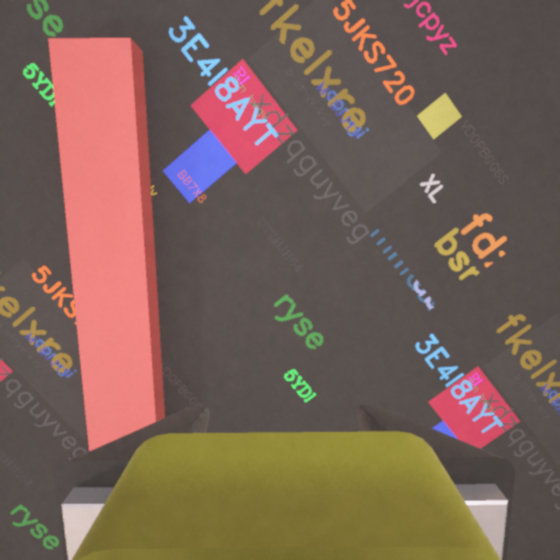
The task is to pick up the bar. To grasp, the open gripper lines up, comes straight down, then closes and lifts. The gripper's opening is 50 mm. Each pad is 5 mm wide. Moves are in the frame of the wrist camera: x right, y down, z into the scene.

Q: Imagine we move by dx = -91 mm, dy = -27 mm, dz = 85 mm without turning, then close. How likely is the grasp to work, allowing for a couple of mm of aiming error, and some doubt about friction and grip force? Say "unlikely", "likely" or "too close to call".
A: likely

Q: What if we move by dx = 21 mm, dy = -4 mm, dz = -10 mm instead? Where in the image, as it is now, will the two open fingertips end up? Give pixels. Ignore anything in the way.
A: (271, 410) and (431, 409)

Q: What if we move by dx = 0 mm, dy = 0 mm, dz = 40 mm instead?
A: (225, 383) and (339, 382)

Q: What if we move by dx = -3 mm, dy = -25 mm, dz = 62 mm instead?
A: (225, 321) and (327, 320)

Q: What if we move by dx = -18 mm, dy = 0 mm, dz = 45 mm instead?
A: (187, 380) and (298, 379)

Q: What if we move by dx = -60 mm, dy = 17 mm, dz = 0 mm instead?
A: (31, 464) and (179, 463)

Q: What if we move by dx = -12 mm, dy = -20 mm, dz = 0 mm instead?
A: (172, 355) and (320, 353)

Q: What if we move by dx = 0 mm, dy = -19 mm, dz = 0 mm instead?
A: (209, 357) and (357, 355)

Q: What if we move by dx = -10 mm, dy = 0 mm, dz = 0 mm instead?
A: (181, 413) and (329, 411)
